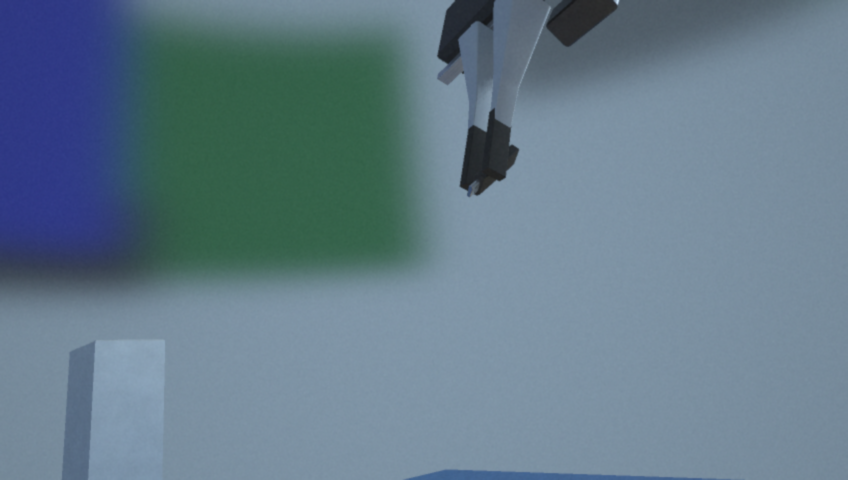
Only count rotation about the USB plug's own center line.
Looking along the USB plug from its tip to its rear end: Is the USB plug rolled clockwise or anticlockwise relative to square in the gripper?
Anticlockwise
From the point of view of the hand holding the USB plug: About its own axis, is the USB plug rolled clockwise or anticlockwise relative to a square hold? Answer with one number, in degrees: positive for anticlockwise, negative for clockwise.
-28
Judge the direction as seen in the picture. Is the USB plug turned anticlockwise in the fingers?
Yes
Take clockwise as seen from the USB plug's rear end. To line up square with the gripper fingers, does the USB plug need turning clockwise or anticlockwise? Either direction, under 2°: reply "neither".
Anticlockwise
